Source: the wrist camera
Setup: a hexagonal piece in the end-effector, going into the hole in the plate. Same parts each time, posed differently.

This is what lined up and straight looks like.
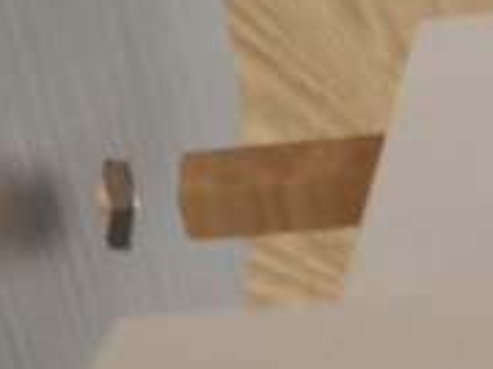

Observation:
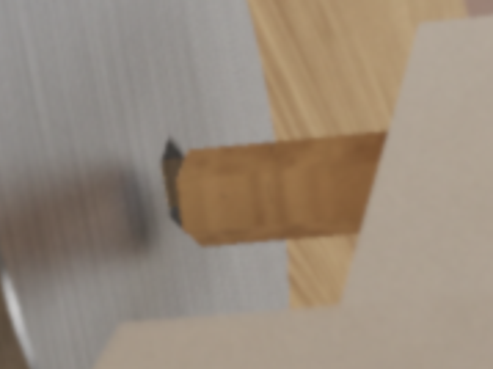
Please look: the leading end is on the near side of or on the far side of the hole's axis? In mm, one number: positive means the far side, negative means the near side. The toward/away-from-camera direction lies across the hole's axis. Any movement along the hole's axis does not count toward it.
-5.1
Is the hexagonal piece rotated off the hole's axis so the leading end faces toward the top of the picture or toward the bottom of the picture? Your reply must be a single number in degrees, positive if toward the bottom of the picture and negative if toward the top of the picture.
-4
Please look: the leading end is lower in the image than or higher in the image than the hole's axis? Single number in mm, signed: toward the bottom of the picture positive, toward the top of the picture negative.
+1.7
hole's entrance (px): [179, 184]
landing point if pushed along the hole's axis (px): [166, 203]
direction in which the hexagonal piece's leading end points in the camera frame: [-0.99, 0.09, 0.08]

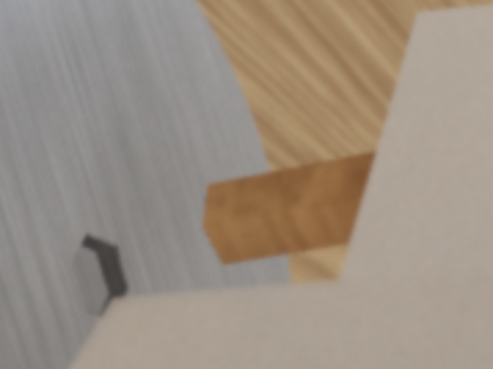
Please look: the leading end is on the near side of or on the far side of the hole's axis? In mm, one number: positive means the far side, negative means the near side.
-1.3
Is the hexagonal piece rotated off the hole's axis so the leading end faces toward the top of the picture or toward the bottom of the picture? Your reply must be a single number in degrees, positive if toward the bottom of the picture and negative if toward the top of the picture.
-4
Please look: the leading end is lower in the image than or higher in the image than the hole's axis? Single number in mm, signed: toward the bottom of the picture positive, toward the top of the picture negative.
-2.4
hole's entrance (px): [102, 277]
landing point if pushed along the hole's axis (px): [90, 258]
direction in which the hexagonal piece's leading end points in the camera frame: [-0.93, 0.18, 0.33]
